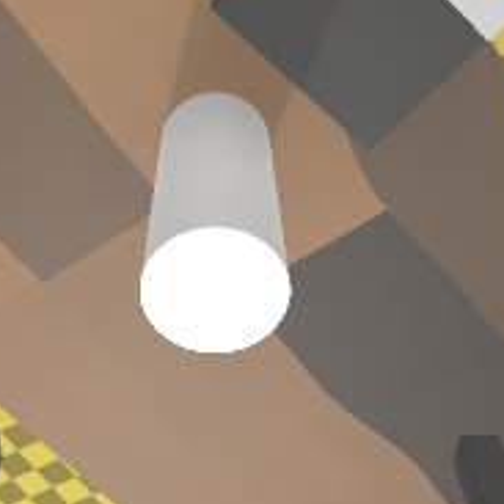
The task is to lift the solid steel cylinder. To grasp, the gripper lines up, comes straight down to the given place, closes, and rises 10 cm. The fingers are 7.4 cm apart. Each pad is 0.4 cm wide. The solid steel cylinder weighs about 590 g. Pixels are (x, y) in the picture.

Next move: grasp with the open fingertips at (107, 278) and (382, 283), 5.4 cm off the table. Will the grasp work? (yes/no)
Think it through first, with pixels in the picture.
Way in: clear.
The fingers overlap it by 3.1 cm from their tips.
They only catch its edge, so the first finger pushes it aside.
Answer: no
